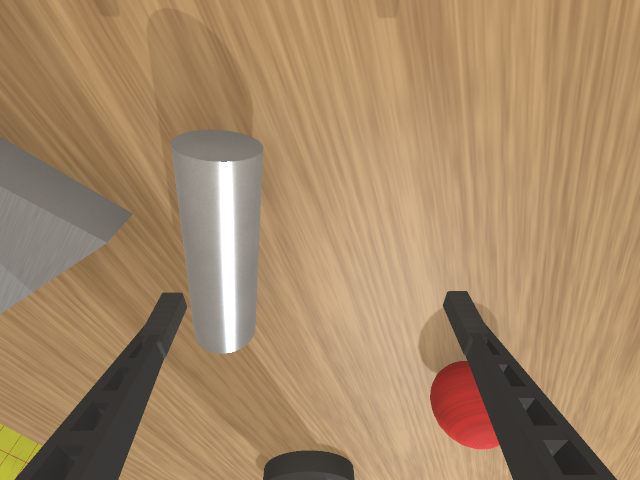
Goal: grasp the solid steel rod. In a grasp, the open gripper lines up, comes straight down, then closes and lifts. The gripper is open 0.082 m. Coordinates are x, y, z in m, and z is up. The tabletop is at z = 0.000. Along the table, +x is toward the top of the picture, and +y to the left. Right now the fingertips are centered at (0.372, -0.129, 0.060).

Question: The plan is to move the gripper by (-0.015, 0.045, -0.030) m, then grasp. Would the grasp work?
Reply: No.

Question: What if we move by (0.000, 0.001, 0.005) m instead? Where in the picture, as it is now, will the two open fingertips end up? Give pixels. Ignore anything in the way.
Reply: (176, 311) and (444, 309)

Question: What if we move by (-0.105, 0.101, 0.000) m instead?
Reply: (32, 451) and (197, 449)
